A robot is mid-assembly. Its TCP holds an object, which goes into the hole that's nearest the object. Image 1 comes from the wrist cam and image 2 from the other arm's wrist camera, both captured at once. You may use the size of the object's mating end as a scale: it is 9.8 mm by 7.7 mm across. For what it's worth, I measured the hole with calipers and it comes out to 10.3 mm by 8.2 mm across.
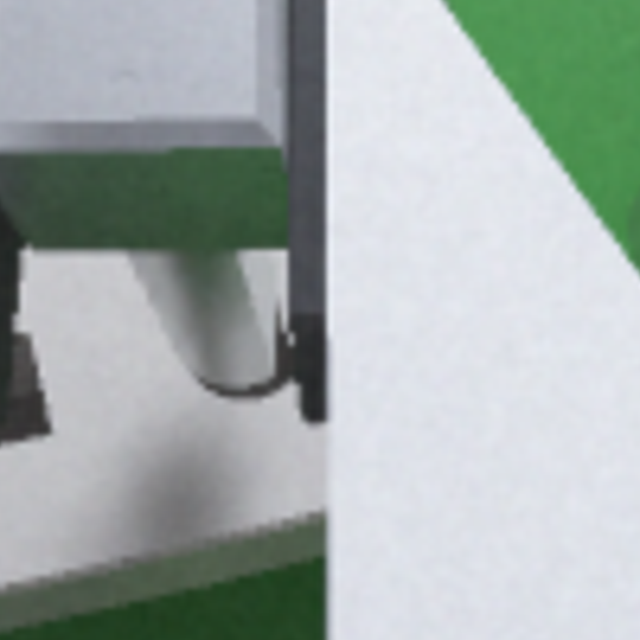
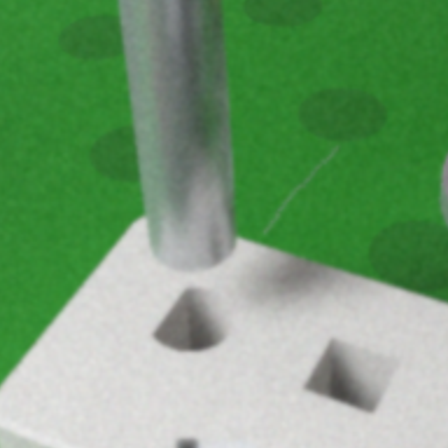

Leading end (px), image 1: (235, 319)
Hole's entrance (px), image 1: (244, 334)
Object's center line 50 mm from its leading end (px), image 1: (147, 68)
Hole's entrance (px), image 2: (191, 319)
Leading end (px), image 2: (193, 240)
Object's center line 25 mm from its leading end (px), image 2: (175, 52)
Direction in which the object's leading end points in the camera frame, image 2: [0.06, 0.75, 0.66]
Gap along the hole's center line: 11 mm
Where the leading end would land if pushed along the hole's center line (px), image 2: (198, 310)
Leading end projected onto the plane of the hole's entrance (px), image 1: (248, 352)
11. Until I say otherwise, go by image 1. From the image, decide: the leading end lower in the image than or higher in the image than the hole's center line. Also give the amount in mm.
Lower, 1 mm
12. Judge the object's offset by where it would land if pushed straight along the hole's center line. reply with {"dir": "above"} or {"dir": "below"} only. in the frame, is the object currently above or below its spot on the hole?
{"dir": "below"}
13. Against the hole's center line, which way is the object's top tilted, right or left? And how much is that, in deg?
0°
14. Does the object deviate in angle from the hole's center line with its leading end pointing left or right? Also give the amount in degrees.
0°
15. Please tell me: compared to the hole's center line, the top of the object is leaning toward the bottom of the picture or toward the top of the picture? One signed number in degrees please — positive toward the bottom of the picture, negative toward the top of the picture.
-1
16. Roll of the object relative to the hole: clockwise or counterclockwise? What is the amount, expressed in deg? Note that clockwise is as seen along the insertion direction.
Clockwise, 13°
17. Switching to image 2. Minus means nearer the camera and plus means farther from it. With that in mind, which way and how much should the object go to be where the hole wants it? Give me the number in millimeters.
-1 mm
